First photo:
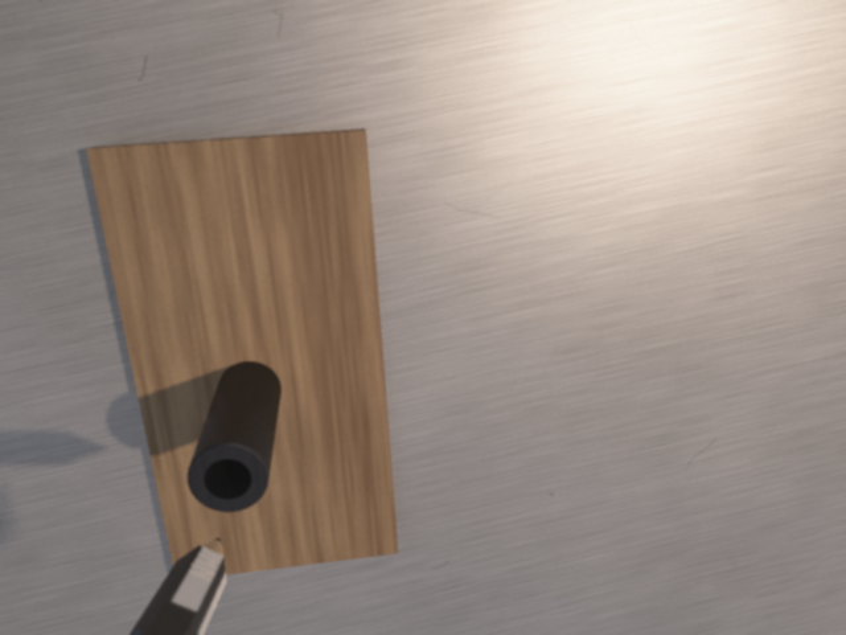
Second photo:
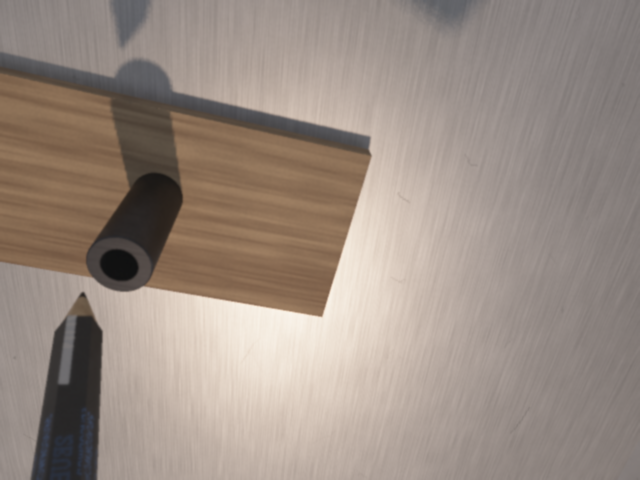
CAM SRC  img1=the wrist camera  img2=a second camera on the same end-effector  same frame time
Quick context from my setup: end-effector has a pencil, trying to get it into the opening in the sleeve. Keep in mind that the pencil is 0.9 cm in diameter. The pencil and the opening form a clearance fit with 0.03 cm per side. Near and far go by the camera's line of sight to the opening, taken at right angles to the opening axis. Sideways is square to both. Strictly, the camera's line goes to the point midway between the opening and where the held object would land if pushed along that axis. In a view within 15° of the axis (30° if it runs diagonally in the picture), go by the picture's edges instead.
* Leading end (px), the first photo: (218,540)
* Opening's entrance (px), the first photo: (227,479)
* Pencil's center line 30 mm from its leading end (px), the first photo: (174,621)
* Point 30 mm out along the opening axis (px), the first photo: (203,580)
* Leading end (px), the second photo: (82,293)
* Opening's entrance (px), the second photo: (119,265)
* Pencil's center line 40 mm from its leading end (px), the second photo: (68,434)
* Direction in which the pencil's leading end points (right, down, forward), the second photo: [-0.31, -0.48, 0.82]
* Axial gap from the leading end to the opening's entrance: 14 mm
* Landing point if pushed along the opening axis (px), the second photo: (102,261)
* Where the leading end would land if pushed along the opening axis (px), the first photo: (228,496)
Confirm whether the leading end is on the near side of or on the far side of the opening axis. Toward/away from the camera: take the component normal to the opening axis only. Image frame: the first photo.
Far side
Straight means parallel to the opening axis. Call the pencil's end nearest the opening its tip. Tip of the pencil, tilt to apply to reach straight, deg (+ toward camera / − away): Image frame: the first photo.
14°
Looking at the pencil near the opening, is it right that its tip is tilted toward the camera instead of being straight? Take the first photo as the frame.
No
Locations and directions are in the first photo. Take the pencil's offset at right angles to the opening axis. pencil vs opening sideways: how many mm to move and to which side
1 mm, left
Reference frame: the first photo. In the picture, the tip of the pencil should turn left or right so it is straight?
left
